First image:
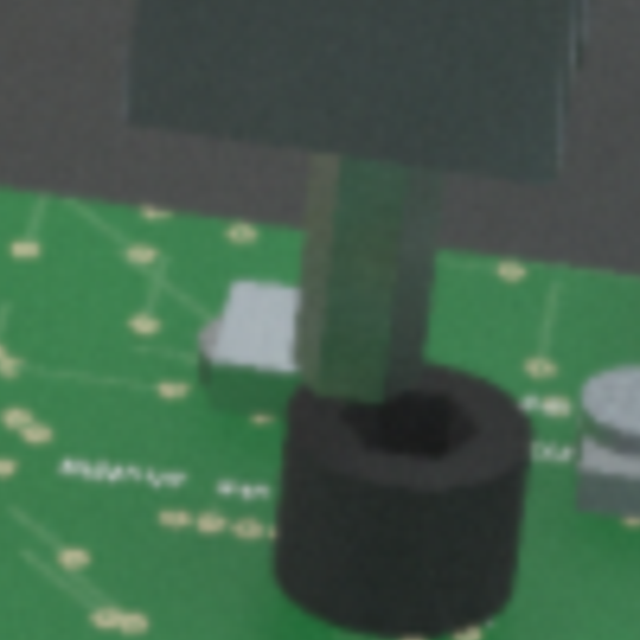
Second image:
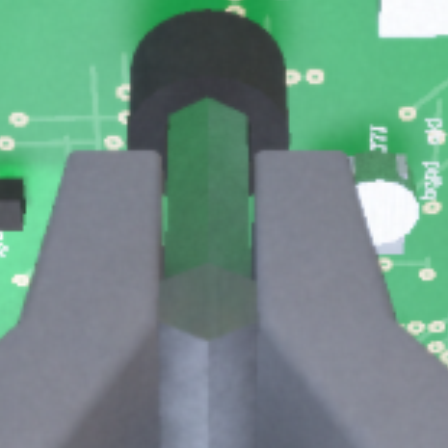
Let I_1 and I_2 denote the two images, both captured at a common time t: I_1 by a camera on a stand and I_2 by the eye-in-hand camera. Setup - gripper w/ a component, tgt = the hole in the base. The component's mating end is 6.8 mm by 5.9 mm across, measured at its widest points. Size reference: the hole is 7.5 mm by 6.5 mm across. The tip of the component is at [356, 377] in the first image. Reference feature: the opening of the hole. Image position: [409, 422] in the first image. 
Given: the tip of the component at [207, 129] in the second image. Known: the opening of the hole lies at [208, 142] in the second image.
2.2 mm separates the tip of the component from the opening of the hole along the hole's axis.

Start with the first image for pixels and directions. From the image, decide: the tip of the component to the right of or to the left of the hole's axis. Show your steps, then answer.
Tip at [356, 377], hole at [409, 422]
Gap along the axis ≈ 2.2 mm
Pushed straight in, it lands at [352, 414]
Its miss has a component of 58.1 px left
Scale that way ≈ 19.54 px/mm
Offset = 58.1 / 19.54 = 3.0 mm
=> left
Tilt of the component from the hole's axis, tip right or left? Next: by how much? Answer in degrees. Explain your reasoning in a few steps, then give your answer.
Tip at [356, 377]
10 mm back along its center line: [374, 205]
If it were straight, that would be at [374, 205]
The difference has a component of 0.0 px right
At about 20.03 px/mm, that's 0.0 / 20.03 = 0.0 mm
Its tail end leans asin(0.0 / 10) = 0° that way
=> 0 degrees
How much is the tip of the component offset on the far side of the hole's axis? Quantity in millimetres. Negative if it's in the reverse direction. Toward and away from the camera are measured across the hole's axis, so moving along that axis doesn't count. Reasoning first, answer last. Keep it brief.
The first image: tip at [356, 377], hole at [409, 422]
The second image: tip at [207, 129], hole at [208, 142]
Let g be the gap along the axis, d the offset away from the first image's camera, and s the offset to the right in the first image
s ≈ -3.0 mm
In the first image it looks 2.0 mm out along the axis: 0.86 g + 0.51 d = 2.0
In the second image it looks 0.0 mm across the axis (right is positive): 1.0 d + 0.08 s = 0.0
Solving: g = 2.2 mm, d = 0.2 mm
=> 0.2
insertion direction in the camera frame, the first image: [-0.09, 0.82, 0.57]
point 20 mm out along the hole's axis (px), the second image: [208, 321]
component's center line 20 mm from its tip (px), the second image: [207, 312]
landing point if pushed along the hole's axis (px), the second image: [207, 112]
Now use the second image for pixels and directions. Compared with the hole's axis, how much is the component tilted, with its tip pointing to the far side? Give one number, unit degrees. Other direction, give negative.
0
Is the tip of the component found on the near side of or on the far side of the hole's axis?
near side
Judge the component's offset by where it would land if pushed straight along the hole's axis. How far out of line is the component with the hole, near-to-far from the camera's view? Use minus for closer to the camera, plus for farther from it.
-3.0 mm
